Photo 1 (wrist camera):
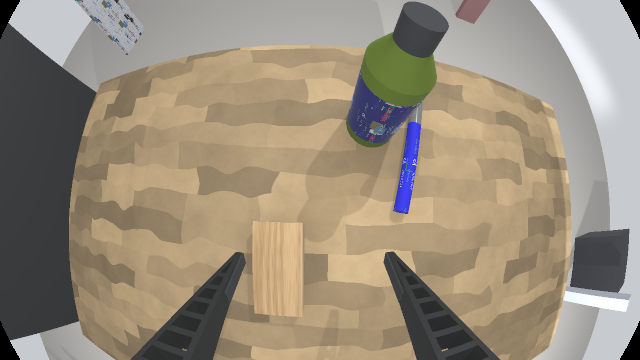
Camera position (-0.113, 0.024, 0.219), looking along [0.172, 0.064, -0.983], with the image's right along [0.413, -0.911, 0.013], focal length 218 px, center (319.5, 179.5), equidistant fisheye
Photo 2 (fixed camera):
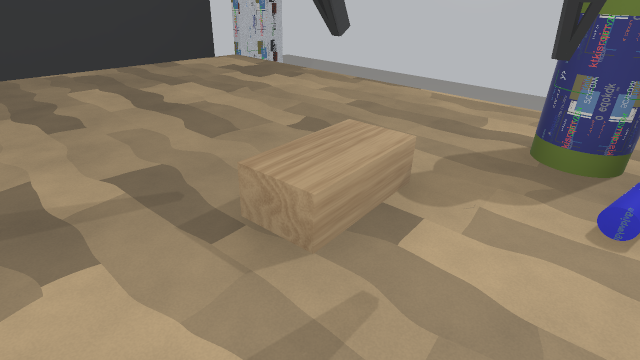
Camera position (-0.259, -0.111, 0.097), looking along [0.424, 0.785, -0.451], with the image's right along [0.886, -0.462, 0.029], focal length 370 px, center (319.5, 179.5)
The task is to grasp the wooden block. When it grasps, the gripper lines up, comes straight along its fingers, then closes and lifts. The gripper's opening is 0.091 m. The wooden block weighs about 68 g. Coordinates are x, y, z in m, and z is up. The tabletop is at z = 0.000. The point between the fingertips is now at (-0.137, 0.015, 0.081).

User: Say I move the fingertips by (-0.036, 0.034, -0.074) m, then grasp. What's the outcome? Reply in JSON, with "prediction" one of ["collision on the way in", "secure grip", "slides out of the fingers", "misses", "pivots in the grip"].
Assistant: {"prediction": "secure grip"}

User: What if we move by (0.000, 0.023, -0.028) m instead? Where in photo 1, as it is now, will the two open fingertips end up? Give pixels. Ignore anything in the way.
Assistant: (231, 238) and (346, 240)

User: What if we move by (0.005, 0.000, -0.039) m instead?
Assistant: (262, 245) and (372, 244)

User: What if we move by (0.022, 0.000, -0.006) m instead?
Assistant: (260, 228) and (393, 226)

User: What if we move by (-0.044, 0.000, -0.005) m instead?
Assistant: (226, 307) and (354, 312)

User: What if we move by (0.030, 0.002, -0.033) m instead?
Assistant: (270, 216) and (383, 215)

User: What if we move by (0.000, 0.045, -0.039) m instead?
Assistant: (216, 225) and (320, 228)

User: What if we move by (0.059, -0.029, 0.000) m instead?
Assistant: (322, 195) and (447, 193)

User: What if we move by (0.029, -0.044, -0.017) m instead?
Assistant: (323, 244) and (438, 237)
